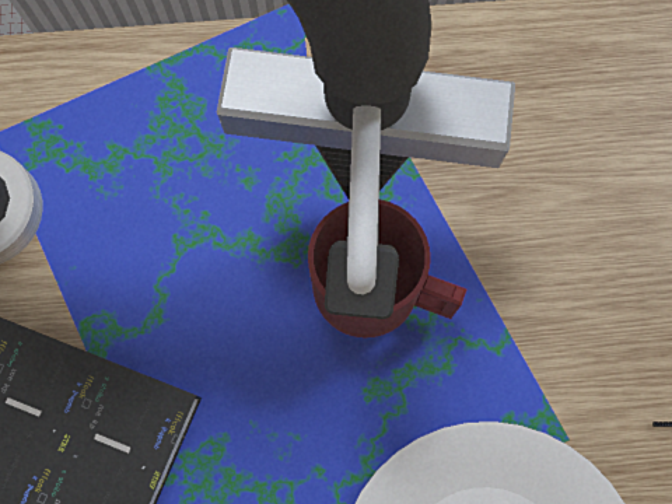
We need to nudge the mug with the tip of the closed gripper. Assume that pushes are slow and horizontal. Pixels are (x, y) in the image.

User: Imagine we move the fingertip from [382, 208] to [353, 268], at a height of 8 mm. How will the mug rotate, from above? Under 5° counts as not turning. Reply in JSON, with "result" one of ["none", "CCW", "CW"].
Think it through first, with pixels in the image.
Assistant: In the image, it goes mostly down.
The center of mass is at [374, 277]. Projected to the push's height, it's at [373, 286].
The push's line passes left of the center of mass.
Pushing down, left of the center of mass, turns it counterclockwise.
Answer: {"result": "CCW"}
